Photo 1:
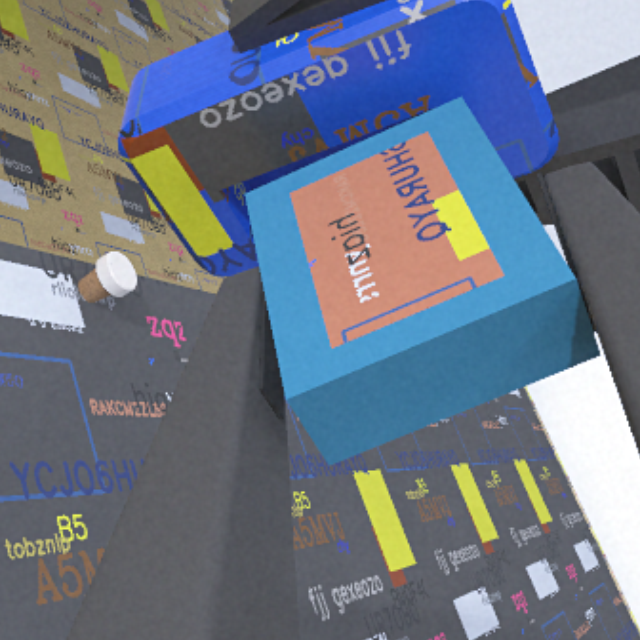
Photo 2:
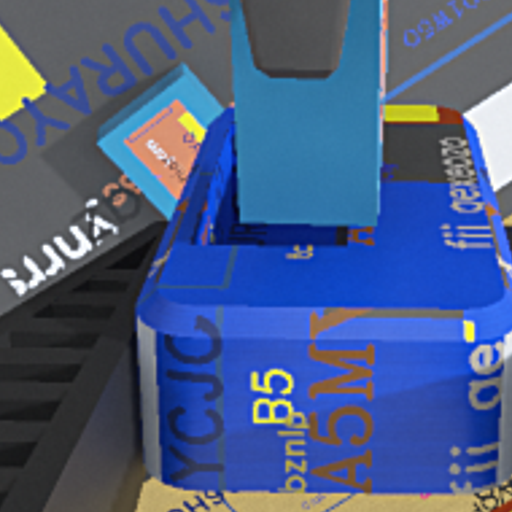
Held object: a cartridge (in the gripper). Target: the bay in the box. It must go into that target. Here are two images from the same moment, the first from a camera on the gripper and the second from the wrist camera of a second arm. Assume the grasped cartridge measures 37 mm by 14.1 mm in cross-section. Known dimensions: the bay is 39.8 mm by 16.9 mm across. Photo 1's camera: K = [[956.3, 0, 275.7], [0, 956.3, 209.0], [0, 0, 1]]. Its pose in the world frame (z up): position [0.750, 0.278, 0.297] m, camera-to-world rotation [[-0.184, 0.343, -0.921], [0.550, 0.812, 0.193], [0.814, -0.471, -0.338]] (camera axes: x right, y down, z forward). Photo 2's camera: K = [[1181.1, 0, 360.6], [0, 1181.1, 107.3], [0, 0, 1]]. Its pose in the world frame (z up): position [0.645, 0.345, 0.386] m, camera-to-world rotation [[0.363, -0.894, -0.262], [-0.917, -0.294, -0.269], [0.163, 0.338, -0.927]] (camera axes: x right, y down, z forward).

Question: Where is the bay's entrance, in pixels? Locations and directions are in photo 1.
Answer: x=344, y=186
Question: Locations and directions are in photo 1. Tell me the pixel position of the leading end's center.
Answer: x=367, y=179
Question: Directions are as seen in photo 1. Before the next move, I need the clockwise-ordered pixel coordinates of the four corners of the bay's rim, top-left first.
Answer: x=219, y=190, x=438, y=106, x=471, y=182, x=262, y=257
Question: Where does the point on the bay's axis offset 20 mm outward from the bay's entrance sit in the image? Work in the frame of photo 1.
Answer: x=350, y=264
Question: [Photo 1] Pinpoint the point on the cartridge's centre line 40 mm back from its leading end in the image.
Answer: x=434, y=349
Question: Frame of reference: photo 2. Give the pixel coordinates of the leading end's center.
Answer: x=321, y=138
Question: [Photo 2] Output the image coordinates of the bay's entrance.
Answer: x=281, y=178
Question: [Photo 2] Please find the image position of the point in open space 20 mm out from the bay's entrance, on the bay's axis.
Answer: x=280, y=19
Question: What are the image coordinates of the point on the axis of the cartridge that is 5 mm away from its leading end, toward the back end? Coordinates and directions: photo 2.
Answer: x=321, y=99
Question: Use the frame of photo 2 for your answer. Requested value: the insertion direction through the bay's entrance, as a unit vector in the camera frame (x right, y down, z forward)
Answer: [-0.01, 0.95, 0.31]
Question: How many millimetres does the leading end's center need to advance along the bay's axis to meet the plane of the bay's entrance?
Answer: 7.3 mm
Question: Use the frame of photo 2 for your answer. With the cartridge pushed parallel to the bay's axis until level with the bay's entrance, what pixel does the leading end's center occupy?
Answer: x=321, y=196
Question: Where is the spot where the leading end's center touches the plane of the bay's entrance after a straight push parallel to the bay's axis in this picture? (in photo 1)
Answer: x=364, y=152
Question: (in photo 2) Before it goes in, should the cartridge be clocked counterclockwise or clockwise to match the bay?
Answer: counterclockwise
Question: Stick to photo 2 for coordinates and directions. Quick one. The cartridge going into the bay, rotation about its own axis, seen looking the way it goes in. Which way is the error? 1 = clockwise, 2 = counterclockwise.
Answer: 1
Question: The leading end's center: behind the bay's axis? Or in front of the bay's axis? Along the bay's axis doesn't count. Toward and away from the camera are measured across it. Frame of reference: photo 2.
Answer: in front
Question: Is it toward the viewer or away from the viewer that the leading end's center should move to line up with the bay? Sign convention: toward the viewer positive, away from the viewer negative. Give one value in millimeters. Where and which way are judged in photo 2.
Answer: -6.0
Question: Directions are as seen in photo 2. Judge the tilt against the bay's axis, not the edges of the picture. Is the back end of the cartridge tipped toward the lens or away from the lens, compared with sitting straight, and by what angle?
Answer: Toward the lens, 9.2°
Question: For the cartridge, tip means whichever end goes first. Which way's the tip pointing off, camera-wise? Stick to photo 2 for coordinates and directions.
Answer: Away from the camera.
